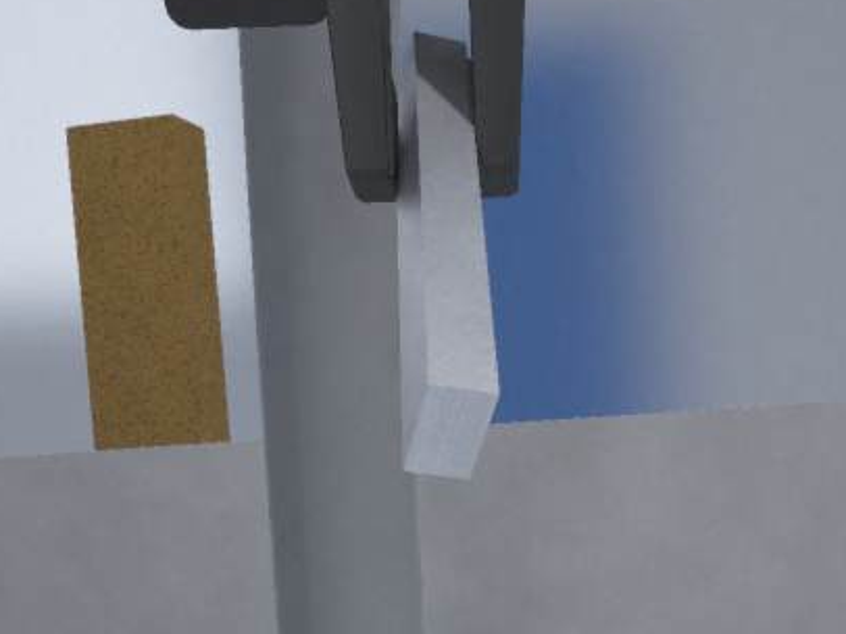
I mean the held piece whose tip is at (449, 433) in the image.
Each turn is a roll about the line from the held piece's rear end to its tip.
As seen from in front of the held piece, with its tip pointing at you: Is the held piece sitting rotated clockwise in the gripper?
Yes
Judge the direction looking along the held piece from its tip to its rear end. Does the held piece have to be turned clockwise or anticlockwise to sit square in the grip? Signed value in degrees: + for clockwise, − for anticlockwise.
-17
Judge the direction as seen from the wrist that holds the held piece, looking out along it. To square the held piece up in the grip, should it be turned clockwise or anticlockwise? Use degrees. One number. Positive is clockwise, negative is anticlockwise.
17
